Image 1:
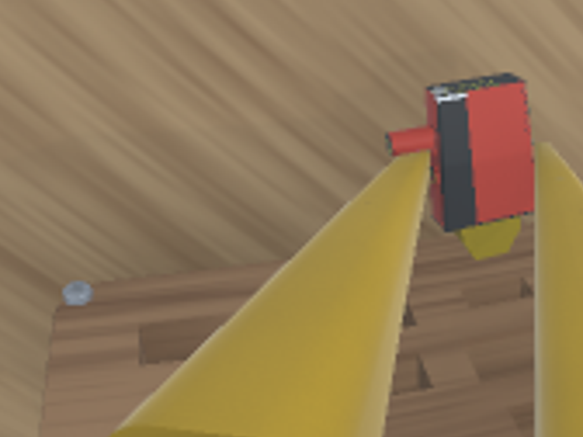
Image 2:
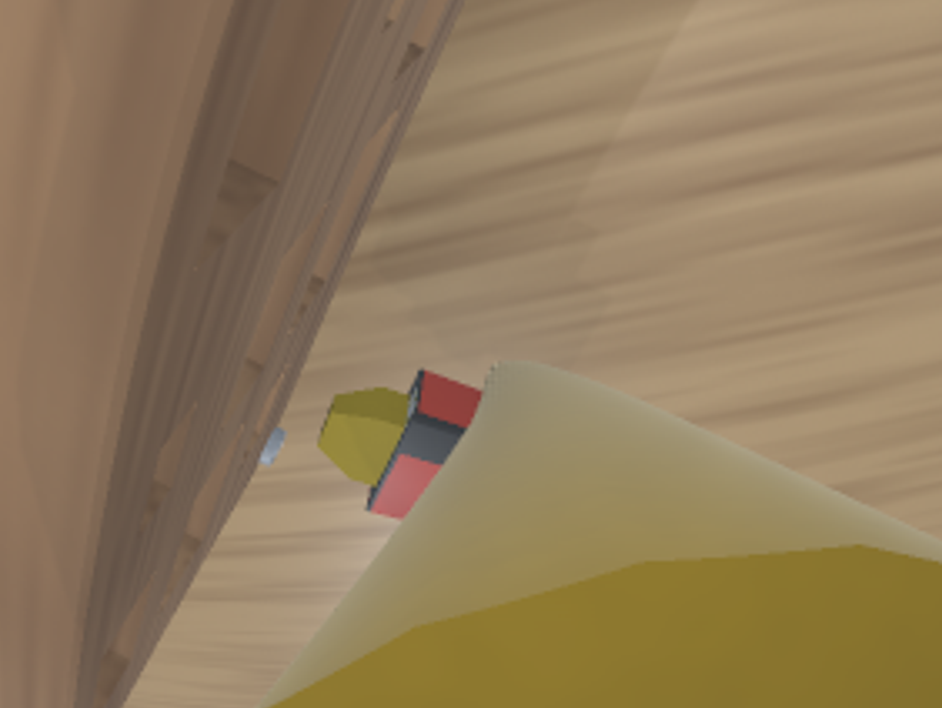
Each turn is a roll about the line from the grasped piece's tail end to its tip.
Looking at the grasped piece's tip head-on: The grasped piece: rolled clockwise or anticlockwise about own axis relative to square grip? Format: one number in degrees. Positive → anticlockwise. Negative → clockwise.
-24
